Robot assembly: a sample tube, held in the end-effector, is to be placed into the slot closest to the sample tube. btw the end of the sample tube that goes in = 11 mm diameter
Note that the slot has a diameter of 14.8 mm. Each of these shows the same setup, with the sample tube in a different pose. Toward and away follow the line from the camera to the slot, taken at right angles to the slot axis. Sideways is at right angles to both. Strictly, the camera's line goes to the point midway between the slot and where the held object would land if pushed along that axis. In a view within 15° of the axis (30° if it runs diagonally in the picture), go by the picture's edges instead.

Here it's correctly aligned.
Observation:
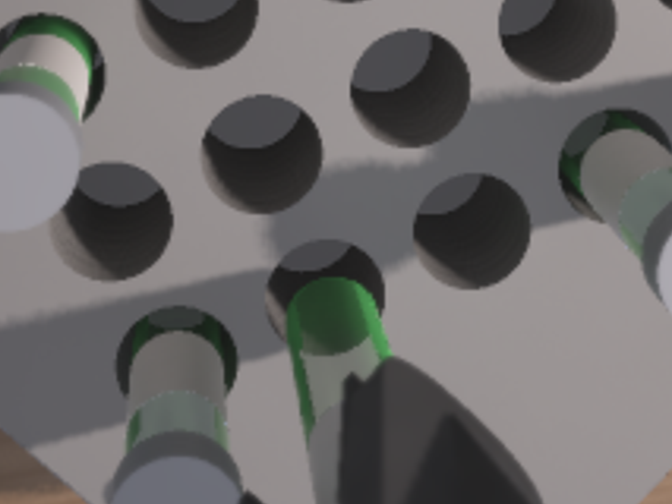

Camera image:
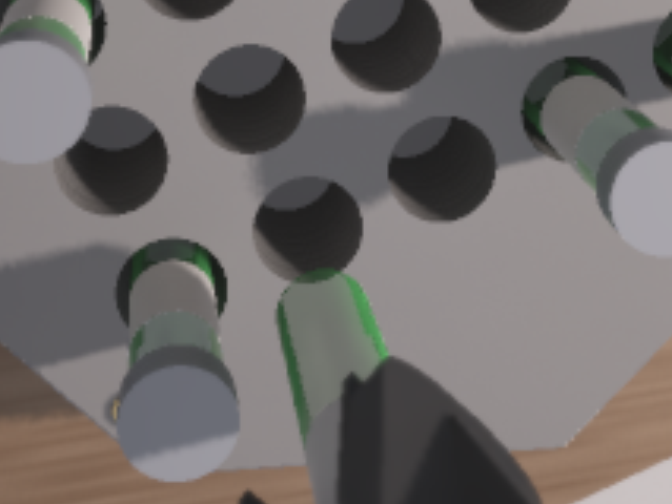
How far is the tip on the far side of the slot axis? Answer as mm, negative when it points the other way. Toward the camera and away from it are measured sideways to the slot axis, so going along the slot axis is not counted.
0.8
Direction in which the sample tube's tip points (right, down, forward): [-0.14, -0.12, 0.98]

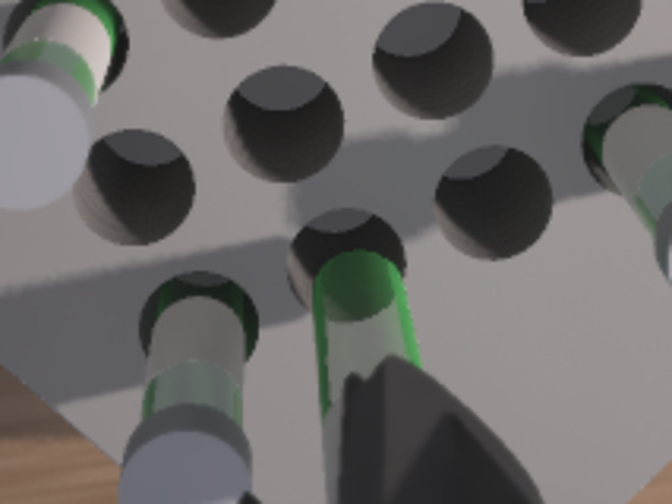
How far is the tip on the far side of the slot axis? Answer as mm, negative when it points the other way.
0.0
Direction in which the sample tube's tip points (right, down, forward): [-0.07, -0.15, 0.99]

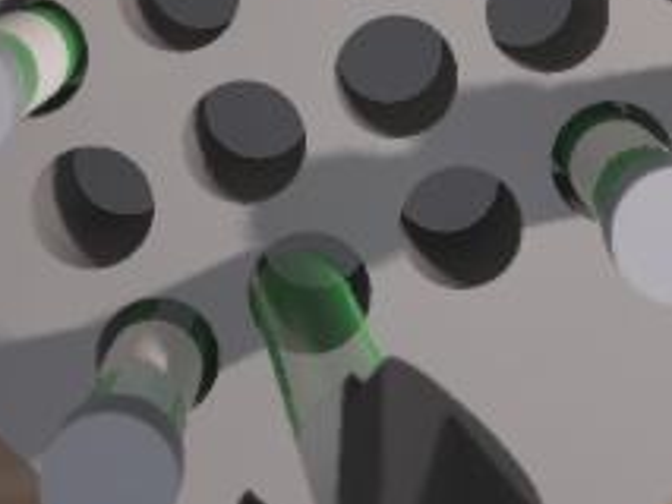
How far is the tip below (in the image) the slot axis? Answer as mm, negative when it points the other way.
-1.1
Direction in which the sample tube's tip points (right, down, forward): [-0.19, -0.18, 0.97]

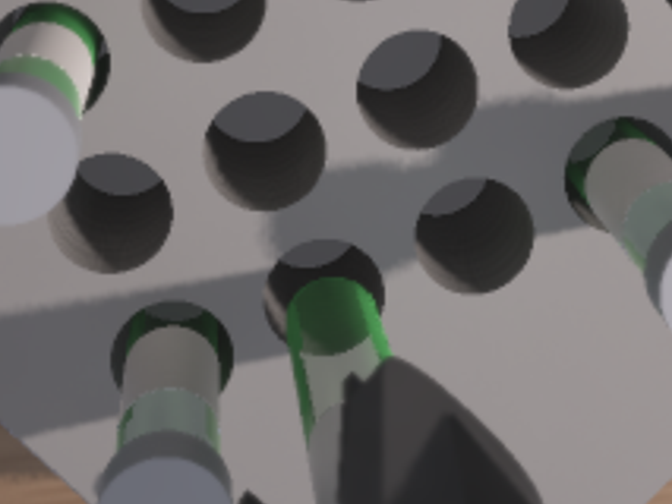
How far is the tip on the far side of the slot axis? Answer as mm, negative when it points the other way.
0.6
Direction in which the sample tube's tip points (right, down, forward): [-0.12, -0.10, 0.99]

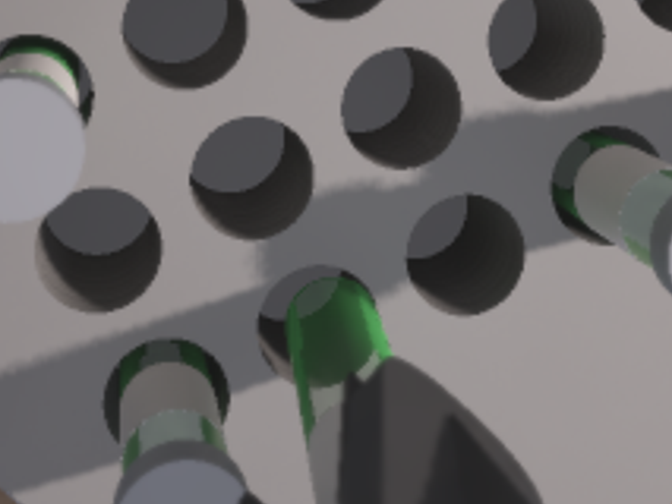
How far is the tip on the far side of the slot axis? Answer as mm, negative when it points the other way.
-0.9
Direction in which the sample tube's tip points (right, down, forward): [-0.12, -0.10, 0.99]

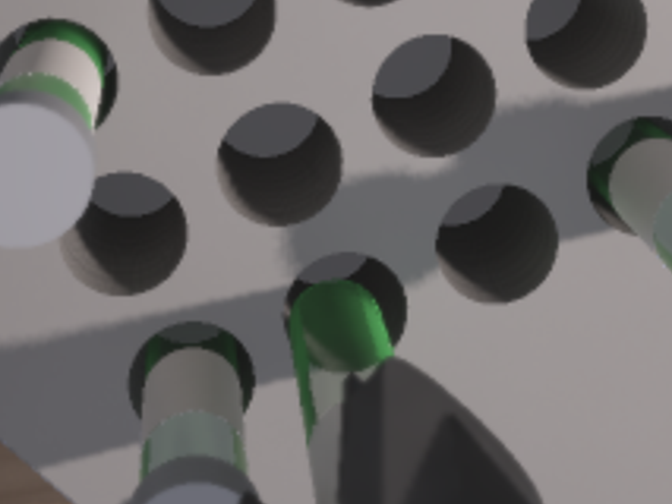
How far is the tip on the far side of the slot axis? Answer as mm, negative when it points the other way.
0.6
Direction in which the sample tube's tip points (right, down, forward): [-0.11, -0.09, 0.99]
